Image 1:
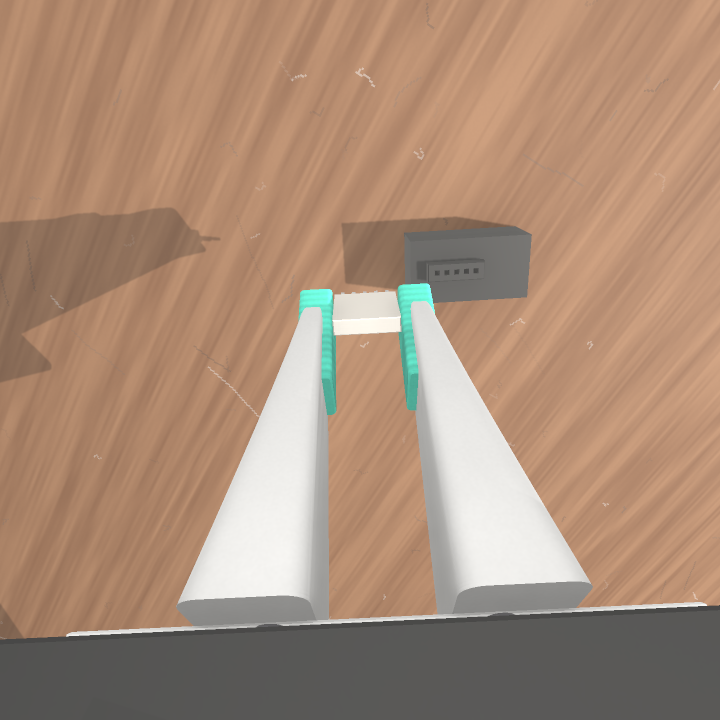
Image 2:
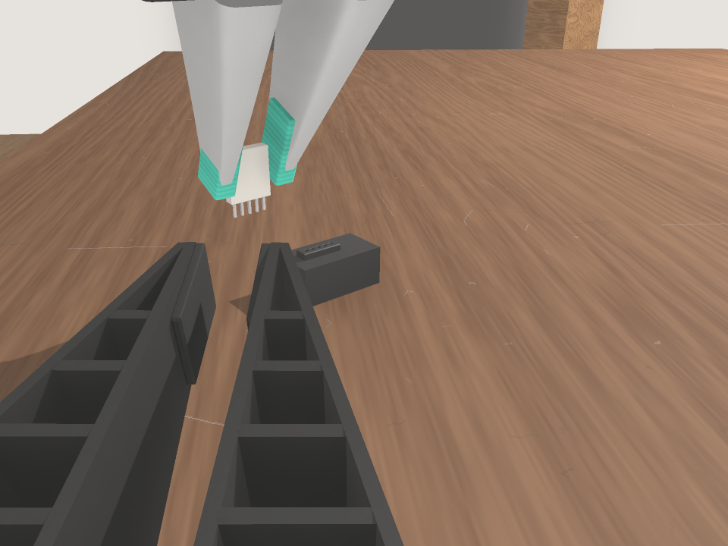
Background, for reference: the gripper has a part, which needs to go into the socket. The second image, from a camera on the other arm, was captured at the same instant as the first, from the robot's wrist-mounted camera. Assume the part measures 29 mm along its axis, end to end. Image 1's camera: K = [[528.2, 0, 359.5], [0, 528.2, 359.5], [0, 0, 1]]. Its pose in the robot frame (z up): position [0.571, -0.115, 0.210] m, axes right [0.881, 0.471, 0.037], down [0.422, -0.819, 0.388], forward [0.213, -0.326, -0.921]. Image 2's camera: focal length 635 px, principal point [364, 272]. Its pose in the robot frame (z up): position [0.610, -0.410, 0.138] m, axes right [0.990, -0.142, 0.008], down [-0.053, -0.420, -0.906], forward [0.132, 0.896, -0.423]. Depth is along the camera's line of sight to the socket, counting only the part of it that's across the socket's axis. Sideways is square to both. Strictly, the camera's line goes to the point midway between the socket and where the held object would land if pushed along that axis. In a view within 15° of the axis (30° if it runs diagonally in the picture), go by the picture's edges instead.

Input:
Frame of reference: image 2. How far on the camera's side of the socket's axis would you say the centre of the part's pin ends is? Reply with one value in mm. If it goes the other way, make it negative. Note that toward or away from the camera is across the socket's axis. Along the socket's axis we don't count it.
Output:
+17
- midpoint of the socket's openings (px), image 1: [456, 271]
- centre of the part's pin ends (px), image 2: [249, 213]
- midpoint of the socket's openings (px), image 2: [318, 246]

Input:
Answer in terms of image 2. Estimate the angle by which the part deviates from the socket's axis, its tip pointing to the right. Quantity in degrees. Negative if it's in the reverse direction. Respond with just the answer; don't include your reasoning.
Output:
0
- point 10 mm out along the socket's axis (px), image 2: [318, 226]
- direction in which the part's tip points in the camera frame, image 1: [-0.01, -0.43, 0.90]

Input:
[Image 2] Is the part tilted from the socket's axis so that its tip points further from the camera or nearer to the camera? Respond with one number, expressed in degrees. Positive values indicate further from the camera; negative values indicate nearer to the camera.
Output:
+3

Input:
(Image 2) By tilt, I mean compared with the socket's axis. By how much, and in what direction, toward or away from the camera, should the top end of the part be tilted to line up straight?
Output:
3° away from the camera
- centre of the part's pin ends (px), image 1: [364, 292]
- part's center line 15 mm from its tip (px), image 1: [365, 309]
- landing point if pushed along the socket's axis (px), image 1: [361, 274]
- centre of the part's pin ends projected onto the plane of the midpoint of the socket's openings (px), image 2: [253, 264]
